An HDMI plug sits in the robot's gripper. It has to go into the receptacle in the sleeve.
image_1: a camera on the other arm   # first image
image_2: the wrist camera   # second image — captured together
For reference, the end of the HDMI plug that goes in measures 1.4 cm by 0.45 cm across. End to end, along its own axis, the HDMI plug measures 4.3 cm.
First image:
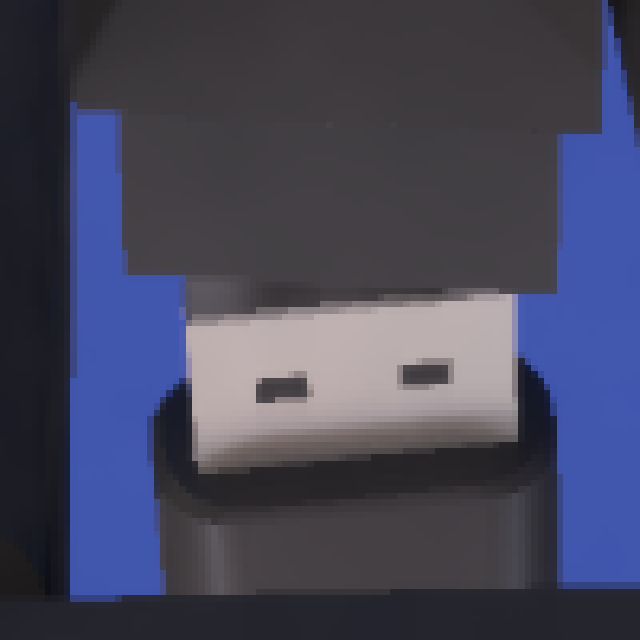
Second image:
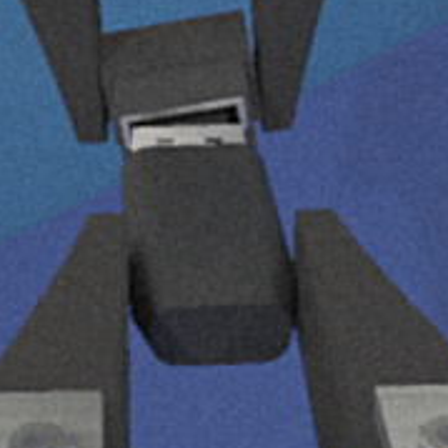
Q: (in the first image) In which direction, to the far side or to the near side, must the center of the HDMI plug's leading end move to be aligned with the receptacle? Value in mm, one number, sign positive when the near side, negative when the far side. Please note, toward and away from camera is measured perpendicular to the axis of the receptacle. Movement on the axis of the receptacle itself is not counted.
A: 0
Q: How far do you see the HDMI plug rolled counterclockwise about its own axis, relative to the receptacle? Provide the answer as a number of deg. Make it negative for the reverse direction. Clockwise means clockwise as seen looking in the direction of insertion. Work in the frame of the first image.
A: -9
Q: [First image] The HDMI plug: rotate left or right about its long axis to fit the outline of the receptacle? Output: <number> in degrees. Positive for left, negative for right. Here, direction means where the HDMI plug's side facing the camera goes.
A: +9
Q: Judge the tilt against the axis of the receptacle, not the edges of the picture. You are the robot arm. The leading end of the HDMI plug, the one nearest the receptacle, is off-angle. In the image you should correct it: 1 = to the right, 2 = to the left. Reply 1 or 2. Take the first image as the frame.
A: 1
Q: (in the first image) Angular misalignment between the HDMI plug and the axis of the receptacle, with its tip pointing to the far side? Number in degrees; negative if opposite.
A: 0
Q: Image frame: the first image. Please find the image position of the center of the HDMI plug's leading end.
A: (343, 267)
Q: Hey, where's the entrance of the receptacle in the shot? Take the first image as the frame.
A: (343, 210)
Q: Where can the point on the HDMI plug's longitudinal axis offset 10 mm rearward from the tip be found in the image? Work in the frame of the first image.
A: (353, 437)
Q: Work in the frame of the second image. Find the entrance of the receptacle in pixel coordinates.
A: (185, 129)
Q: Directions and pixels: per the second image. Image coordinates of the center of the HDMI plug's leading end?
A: (186, 141)
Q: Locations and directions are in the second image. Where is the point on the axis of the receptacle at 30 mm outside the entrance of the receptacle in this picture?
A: (197, 252)
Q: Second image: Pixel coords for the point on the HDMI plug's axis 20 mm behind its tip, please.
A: (200, 219)
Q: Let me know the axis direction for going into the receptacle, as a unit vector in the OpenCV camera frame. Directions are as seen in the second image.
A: [0.00, -0.37, 0.93]
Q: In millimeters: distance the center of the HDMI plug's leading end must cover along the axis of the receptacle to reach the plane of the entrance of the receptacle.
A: 3 mm
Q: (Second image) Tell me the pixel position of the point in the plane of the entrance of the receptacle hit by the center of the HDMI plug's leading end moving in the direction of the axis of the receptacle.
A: (185, 129)
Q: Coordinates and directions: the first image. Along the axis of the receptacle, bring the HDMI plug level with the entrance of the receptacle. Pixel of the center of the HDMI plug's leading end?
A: (343, 210)
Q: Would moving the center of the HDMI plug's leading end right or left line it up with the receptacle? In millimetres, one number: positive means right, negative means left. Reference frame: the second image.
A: 0
